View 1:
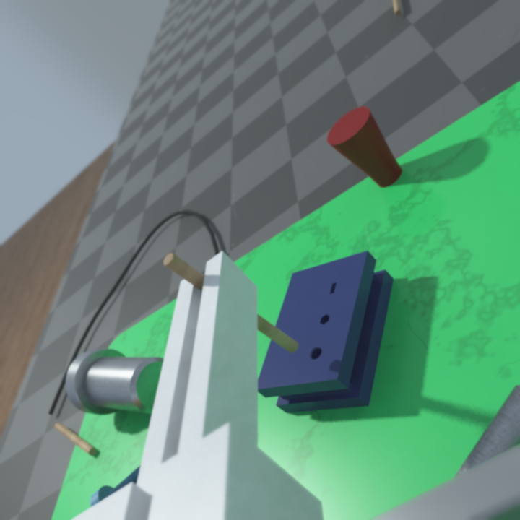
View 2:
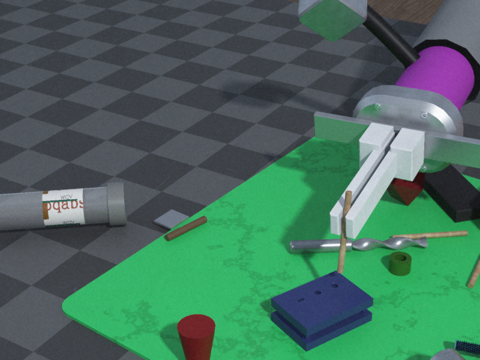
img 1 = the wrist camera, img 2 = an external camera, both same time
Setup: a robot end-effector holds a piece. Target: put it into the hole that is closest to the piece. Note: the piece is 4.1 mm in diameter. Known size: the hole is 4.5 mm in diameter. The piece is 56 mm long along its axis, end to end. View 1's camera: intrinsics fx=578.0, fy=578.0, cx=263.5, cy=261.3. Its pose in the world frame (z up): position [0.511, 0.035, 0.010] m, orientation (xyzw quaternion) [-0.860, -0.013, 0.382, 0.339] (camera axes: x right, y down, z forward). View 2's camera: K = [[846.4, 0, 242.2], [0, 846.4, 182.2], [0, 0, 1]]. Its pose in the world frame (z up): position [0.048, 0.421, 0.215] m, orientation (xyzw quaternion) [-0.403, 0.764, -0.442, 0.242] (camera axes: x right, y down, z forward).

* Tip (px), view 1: (293, 347)

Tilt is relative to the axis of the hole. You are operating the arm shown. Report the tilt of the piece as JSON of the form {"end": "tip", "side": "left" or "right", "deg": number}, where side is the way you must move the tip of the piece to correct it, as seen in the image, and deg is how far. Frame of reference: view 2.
{"end": "tip", "side": "right", "deg": 2.8}

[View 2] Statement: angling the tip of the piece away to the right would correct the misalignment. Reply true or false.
true
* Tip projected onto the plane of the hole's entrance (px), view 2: (339, 284)
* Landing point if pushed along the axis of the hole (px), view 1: (311, 362)

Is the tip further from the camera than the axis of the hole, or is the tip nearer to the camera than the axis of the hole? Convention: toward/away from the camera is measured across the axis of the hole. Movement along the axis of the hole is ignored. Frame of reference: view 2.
Further

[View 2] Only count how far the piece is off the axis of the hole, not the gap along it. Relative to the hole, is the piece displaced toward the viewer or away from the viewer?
Away from the viewer

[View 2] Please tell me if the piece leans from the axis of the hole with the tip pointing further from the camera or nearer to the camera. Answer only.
Nearer

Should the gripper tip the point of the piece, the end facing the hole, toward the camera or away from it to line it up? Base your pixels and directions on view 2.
Away from it
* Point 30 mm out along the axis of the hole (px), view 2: (336, 246)
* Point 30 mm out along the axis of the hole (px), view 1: (257, 303)
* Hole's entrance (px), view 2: (334, 285)
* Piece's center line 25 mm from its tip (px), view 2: (343, 237)
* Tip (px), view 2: (340, 272)
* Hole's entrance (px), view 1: (315, 352)

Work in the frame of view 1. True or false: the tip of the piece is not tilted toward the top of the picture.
False

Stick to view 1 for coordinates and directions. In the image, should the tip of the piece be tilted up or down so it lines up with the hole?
down

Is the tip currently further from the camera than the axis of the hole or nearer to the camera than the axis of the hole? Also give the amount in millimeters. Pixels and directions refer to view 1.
1 mm nearer

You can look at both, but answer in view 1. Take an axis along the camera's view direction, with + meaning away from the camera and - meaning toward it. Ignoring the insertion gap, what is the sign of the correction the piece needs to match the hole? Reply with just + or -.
+
